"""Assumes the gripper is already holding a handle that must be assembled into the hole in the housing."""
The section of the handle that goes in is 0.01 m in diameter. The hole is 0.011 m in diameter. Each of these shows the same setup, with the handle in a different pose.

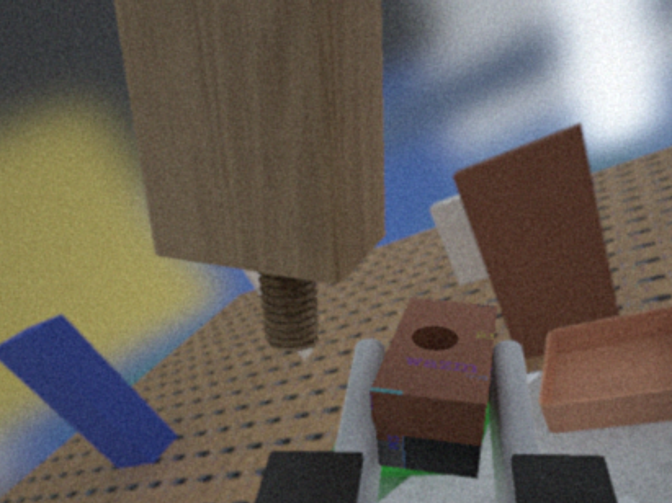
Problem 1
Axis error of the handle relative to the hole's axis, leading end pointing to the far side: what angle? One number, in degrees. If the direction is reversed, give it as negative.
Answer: -3.2
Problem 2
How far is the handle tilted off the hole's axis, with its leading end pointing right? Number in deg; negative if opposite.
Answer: -4.8
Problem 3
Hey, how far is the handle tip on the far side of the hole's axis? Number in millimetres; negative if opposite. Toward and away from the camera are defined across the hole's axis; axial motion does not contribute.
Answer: -12

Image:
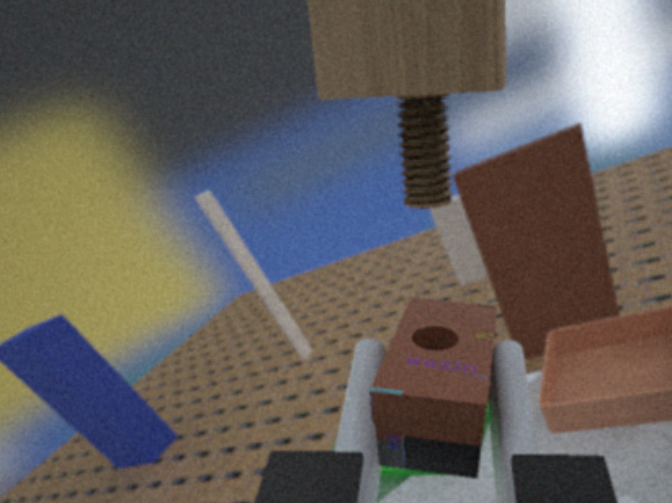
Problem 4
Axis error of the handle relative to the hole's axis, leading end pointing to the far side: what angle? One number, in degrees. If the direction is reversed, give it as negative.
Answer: -2.9
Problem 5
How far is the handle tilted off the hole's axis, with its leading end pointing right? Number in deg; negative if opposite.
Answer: 4.5
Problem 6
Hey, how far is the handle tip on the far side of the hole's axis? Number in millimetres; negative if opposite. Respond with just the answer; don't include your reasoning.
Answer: 3

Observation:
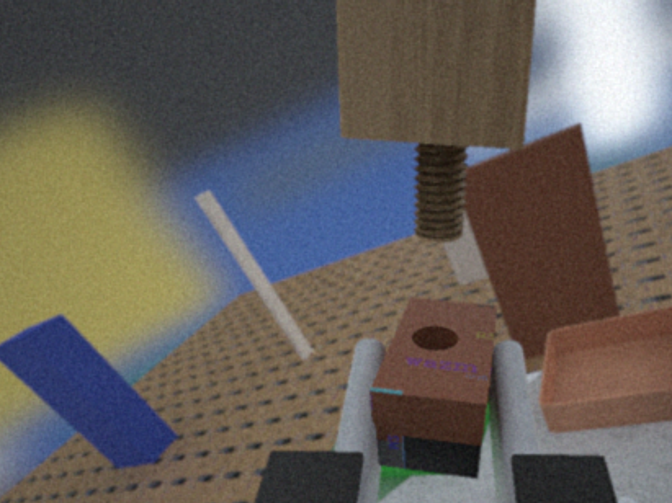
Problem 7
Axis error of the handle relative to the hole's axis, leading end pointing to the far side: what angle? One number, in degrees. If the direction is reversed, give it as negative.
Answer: 0.0
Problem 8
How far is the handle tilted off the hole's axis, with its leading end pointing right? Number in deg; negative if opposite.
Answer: 0.0
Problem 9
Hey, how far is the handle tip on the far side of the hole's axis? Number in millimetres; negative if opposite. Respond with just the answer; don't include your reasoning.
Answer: 0

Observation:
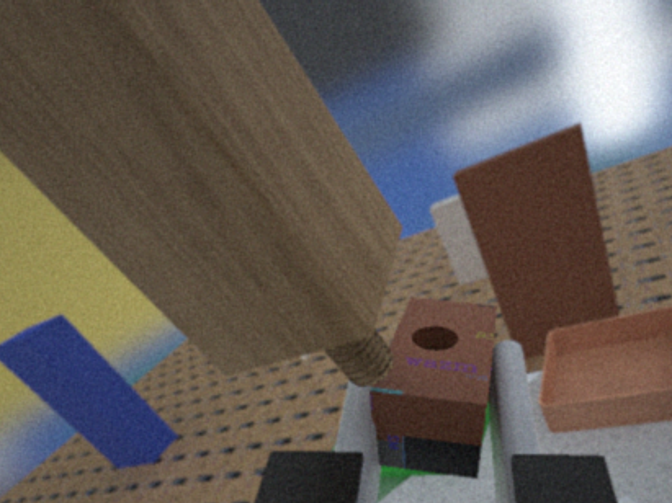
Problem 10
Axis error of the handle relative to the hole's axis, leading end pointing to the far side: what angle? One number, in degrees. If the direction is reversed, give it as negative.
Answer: 8.9
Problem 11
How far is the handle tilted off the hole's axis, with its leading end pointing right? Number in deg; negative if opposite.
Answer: 26.6
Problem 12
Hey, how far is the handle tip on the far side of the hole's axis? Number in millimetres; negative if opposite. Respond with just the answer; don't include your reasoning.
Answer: -18

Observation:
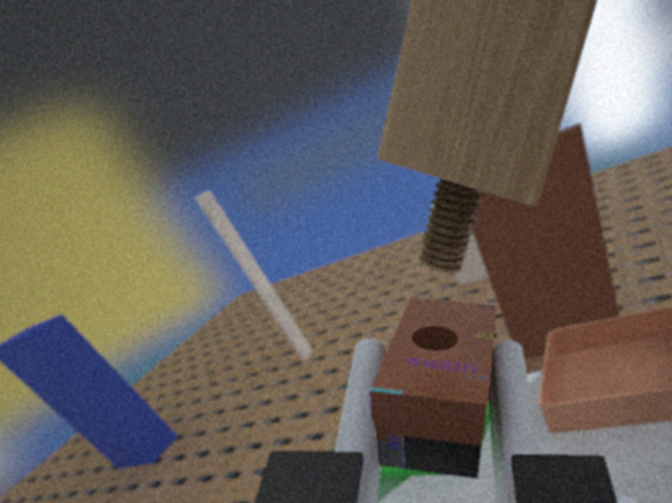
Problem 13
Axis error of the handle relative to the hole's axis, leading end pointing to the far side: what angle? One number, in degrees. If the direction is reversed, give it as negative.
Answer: -4.6
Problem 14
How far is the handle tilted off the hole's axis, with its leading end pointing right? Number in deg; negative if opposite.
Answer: -12.5
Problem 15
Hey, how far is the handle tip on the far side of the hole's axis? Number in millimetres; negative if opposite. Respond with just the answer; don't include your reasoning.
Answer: 3

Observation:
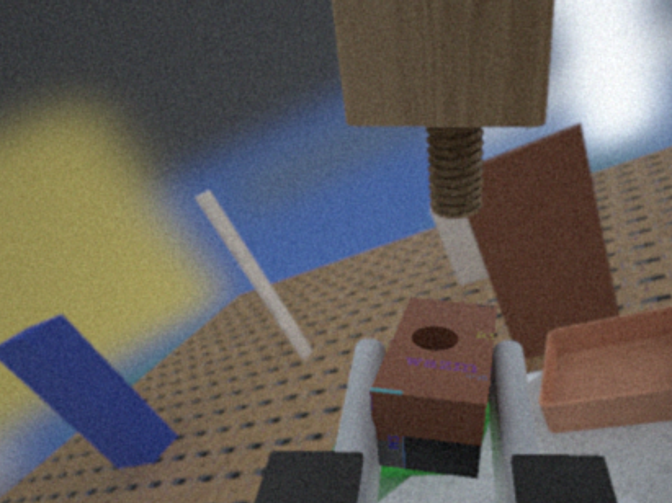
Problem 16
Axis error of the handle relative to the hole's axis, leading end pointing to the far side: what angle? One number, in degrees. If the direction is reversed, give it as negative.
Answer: 10.2
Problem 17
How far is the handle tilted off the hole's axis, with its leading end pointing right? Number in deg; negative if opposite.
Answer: 3.9
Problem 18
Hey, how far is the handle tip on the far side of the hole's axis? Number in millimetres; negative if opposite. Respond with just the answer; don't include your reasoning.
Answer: -2
